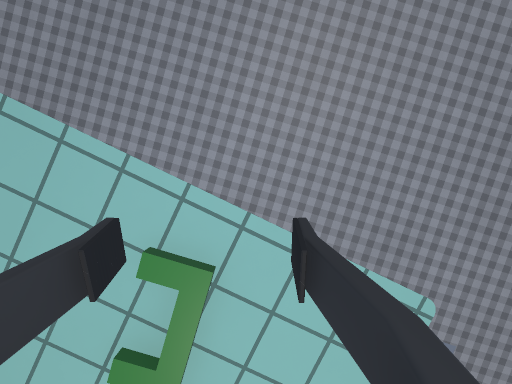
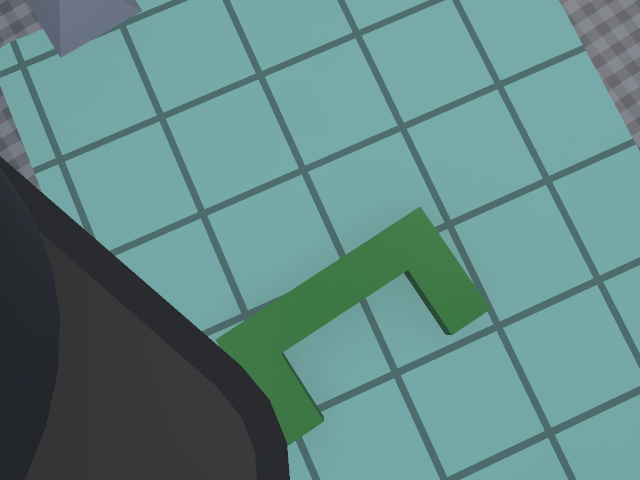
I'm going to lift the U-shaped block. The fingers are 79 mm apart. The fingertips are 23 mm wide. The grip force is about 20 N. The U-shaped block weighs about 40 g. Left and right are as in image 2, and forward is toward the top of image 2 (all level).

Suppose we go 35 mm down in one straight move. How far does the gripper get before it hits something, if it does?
All the way
